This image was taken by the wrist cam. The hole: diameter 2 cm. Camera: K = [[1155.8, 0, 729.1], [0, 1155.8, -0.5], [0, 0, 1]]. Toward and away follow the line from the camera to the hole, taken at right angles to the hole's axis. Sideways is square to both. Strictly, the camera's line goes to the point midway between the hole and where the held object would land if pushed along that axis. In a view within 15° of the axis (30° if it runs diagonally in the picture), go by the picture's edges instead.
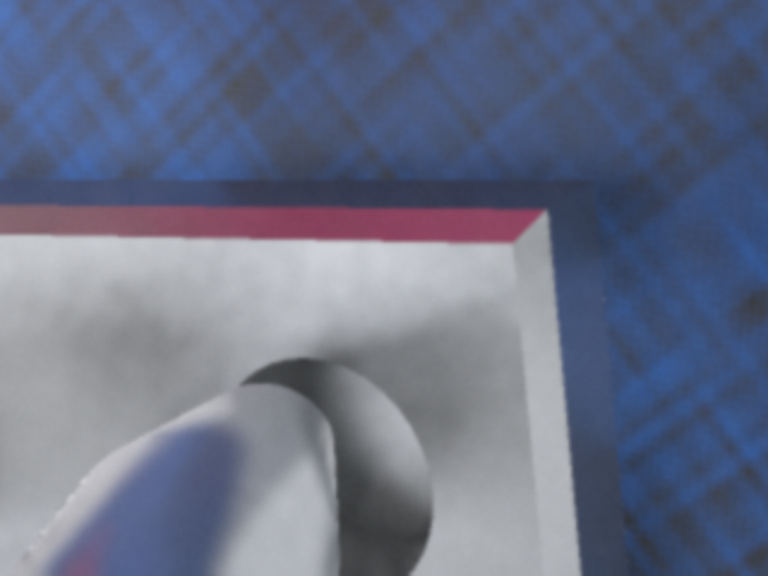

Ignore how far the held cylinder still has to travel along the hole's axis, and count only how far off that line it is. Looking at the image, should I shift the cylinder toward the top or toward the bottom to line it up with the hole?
Shift it toward the bottom of the image.

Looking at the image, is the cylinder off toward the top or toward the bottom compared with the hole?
It's off toward the top of the image.

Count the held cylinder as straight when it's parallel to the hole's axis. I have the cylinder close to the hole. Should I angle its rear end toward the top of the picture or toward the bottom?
Top

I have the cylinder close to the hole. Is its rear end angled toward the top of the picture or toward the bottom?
Bottom

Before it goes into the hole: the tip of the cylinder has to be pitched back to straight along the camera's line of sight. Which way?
Toward the lens

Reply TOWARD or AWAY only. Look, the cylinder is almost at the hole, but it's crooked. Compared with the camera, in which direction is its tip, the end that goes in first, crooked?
AWAY
